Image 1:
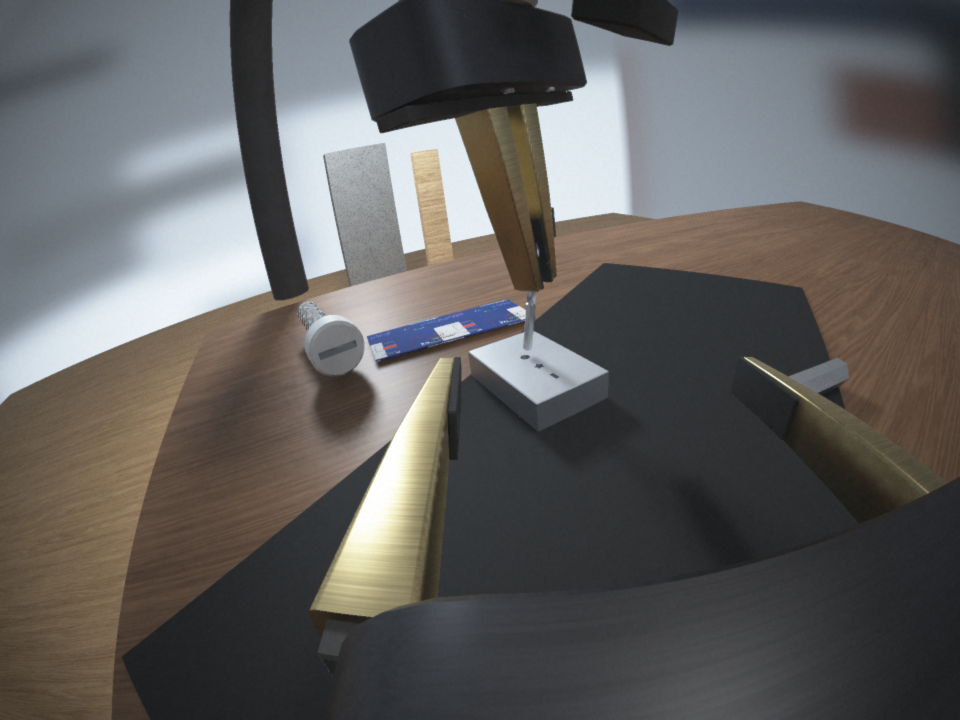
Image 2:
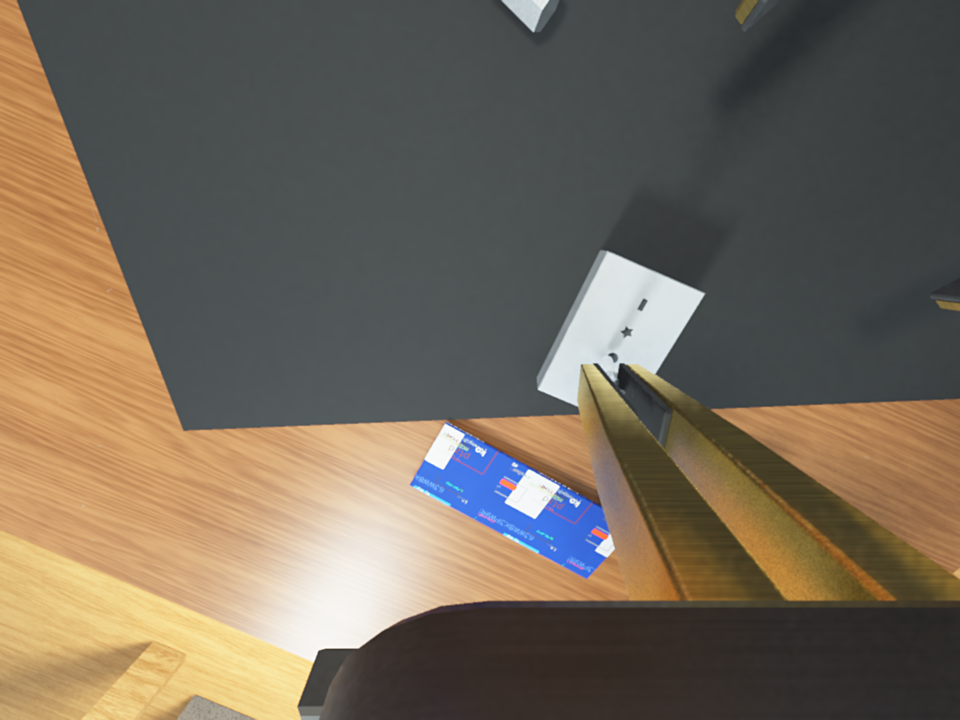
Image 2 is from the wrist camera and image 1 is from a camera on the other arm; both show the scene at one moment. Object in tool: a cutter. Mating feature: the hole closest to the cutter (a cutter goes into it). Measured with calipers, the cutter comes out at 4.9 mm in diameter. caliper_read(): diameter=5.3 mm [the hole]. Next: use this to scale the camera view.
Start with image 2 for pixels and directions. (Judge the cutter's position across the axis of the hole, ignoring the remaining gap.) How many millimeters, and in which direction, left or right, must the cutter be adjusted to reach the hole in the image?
3.1 mm, right

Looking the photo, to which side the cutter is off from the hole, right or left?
Left

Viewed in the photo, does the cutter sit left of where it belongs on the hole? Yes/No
Yes

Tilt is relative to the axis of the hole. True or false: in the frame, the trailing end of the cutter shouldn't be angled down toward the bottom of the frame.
False

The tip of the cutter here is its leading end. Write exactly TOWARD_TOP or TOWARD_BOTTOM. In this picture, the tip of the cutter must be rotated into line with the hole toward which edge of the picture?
TOWARD_TOP

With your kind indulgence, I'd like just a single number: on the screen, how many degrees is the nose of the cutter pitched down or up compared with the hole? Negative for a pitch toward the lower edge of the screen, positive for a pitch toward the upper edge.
-4°

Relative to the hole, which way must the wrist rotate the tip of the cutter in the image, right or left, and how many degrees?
Left, 8 degrees
